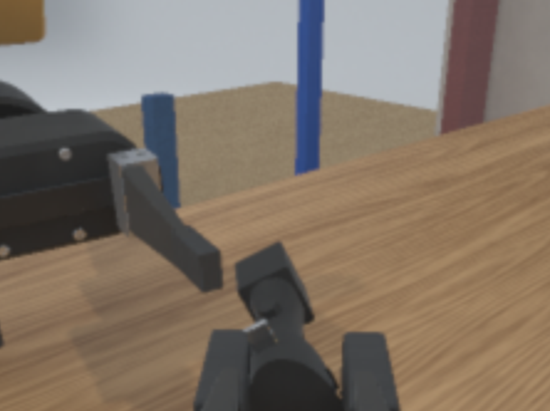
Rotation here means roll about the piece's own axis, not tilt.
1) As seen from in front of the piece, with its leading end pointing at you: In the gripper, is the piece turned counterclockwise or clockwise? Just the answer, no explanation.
Clockwise
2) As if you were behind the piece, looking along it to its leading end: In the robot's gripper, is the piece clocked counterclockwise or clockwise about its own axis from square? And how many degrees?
Counterclockwise, 26 degrees
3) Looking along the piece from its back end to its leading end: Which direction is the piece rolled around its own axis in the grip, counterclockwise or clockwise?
Counterclockwise
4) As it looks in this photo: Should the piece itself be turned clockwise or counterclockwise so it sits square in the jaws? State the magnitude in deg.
Clockwise, 26 degrees
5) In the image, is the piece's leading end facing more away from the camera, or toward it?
Away
